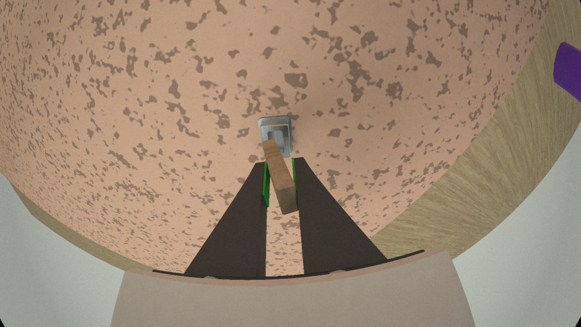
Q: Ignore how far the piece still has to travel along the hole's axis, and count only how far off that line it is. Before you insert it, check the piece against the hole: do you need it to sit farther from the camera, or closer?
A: Farther

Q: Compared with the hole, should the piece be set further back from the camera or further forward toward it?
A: Further back

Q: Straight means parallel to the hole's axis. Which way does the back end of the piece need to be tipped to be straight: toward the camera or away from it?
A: The back end needs to be tipped away from the camera.

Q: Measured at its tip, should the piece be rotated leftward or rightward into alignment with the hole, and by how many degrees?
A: Rightward, 12°

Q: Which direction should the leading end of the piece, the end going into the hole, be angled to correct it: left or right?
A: right

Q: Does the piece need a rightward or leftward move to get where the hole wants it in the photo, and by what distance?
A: Rightward, 3 mm

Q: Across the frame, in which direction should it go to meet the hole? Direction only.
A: right

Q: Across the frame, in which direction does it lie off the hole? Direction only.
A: left
